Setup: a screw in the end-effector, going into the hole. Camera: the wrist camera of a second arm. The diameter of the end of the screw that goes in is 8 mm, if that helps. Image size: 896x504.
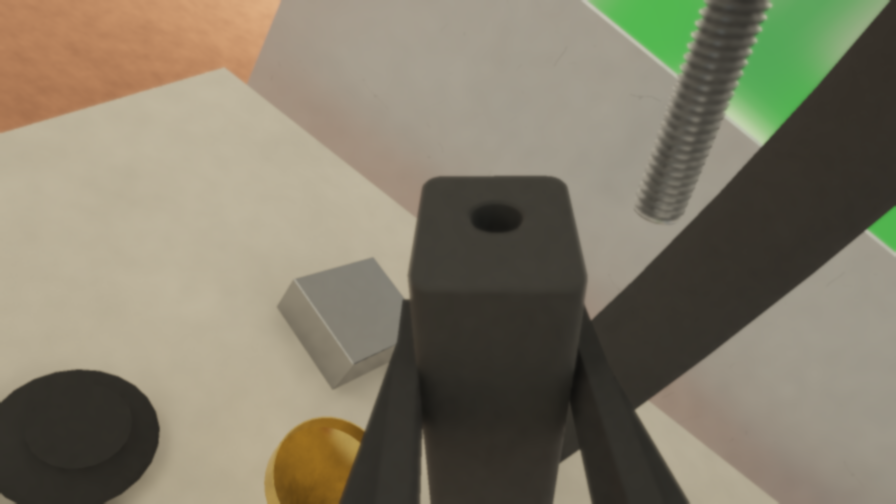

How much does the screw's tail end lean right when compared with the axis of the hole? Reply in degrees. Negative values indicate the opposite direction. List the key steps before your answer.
Tip at (656, 211)
30 mm back along its center line: (732, 15)
If it were straight, that would be at (701, 13)
The difference has a component of 30.9 px right
At about 8.44 px/mm, that's 30.9 / 8.44 = 3.7 mm
Its tail end leans asin(3.7 / 30) = 7° that way, so its tip points left
Final answer: 7

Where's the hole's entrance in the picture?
(496, 215)

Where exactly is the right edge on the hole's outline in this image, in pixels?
(523, 218)

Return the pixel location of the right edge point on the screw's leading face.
(681, 216)

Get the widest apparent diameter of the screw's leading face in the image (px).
51 px

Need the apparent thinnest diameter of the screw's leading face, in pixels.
24 px

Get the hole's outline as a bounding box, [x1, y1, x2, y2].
[469, 201, 523, 231]

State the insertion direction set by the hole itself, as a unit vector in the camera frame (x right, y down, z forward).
[0.03, 0.79, 0.61]

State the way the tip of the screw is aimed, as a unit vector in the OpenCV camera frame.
[-0.09, 0.78, 0.62]

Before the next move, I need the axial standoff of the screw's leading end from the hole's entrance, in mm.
1.9 mm

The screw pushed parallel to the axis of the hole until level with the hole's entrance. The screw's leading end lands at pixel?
(654, 221)
